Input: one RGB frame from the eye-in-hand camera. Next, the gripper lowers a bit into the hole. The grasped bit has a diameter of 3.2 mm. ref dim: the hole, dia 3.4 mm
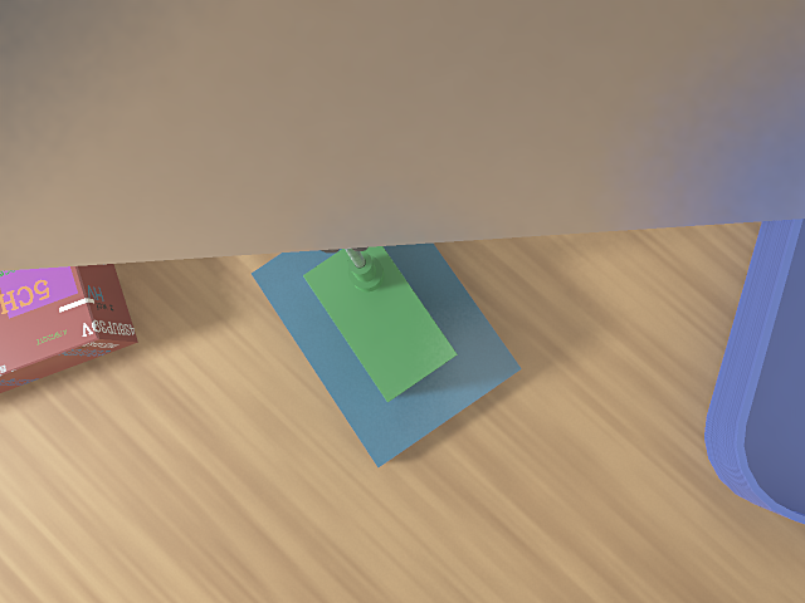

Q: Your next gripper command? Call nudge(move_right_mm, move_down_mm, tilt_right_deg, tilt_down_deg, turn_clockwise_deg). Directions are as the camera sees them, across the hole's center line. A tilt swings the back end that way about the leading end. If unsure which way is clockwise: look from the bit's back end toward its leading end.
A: nudge(0.0, 0.0, 0, 0, 0)
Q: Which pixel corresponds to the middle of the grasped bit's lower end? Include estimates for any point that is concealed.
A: (359, 262)
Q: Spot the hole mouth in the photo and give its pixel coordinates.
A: (360, 262)
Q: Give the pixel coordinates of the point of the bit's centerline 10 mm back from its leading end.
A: (356, 255)
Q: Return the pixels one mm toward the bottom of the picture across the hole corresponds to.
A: 3.4
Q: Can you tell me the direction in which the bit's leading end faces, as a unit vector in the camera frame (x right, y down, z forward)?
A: [0.03, 0.11, 0.99]
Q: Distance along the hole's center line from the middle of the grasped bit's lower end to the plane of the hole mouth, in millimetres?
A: Can't tell exactly from nearly end-on: probably 0 to 8 mm. A side view would help.
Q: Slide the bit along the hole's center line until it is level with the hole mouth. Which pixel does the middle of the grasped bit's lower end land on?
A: (360, 262)
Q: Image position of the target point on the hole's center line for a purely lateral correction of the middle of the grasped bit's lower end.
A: (359, 262)
